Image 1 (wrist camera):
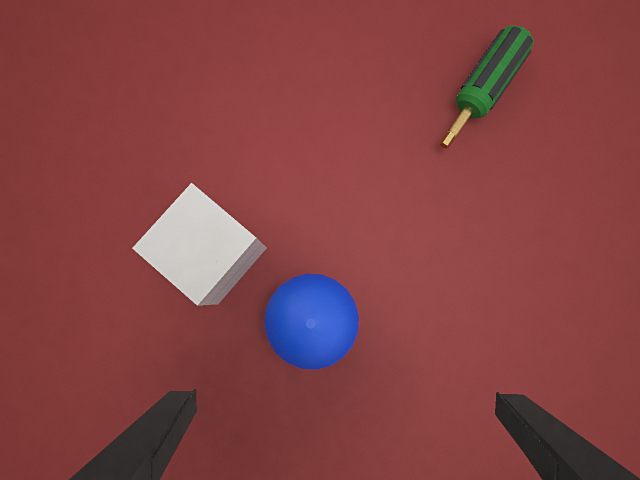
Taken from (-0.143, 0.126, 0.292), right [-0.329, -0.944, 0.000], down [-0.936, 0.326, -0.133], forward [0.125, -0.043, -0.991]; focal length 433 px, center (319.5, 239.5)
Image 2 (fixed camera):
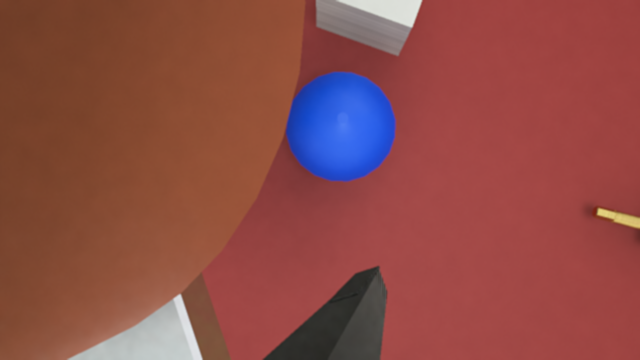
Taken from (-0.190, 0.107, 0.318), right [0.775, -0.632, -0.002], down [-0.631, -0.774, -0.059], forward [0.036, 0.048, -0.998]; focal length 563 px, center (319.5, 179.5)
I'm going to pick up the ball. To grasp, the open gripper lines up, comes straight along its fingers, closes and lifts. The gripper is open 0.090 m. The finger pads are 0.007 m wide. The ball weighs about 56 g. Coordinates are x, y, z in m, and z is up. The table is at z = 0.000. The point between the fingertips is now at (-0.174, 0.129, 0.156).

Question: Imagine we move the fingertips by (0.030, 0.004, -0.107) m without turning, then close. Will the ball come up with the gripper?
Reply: No

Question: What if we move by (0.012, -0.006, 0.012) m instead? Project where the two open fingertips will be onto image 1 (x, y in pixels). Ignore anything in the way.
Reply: (192, 360) and (516, 363)

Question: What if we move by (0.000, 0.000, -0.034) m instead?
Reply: (221, 379) and (459, 381)

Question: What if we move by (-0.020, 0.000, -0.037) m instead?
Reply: (239, 427) and (475, 430)
